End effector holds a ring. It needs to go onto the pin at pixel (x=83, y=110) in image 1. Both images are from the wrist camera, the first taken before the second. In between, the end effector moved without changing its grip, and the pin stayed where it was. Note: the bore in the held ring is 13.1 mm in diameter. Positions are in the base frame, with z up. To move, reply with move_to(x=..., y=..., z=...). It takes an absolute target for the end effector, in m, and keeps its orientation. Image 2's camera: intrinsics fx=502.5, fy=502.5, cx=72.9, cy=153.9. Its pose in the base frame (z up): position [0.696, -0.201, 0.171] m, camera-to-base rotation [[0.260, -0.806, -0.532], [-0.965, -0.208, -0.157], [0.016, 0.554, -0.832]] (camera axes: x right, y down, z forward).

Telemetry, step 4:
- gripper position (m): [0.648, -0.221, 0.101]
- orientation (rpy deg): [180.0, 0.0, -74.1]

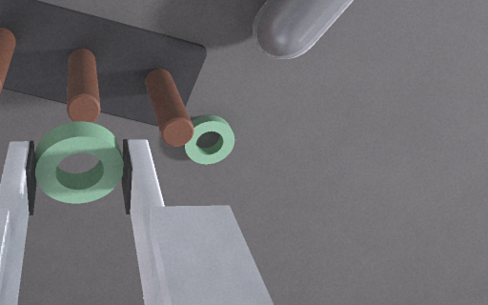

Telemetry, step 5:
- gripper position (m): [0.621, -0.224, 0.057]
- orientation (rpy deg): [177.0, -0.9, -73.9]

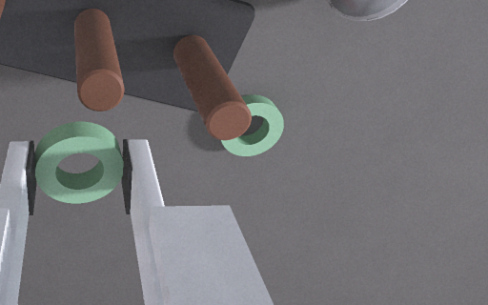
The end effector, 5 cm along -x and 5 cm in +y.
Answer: move_to(x=0.571, y=-0.174, z=0.057)

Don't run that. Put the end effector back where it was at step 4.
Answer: move_to(x=0.648, y=-0.221, z=0.101)
